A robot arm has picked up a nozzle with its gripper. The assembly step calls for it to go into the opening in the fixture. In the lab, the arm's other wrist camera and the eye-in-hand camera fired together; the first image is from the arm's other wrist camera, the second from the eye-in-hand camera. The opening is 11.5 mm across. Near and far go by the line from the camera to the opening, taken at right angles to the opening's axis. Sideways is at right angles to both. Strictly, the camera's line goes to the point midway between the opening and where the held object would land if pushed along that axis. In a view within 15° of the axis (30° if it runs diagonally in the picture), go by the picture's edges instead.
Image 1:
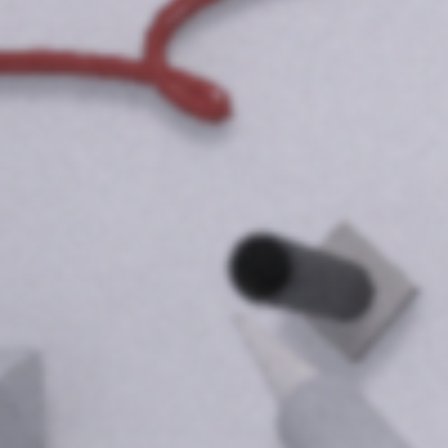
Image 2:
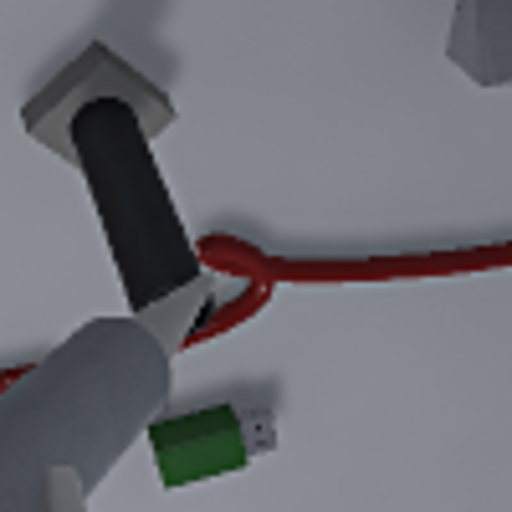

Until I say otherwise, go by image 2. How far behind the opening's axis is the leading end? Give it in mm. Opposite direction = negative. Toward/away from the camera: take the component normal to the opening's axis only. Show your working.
Image 2: leading end at (210, 277), opening at (176, 314)
Image 1: leading end at (237, 315), opening at (262, 268)
Let g be the gap along the axis, d the offset away from image 2's camera, and s the offset to the right in image 2
s ≈ 7.8 mm
In image 2 it looks -3.6 mm out along the axis: 0.74 g + 0.67 d - 0.02 s = -3.6
In image 1 it looks 9.6 mm across the axis (down is positive): -0.79 d + 0.61 s = 9.6
Solving: g = 0.9 mm, d = -6.1 mm
Final answer: -6.1
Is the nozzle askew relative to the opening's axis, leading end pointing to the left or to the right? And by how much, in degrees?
right, 21 deg
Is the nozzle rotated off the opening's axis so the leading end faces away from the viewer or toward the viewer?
away
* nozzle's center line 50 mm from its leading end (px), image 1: (327, 425)
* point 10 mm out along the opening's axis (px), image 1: (243, 263)
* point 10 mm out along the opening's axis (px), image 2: (192, 357)
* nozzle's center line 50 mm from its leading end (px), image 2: (110, 377)
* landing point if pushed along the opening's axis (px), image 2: (209, 274)
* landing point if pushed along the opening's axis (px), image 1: (238, 315)
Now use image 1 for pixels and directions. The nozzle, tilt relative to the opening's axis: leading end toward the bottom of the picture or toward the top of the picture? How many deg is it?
up, 15 deg
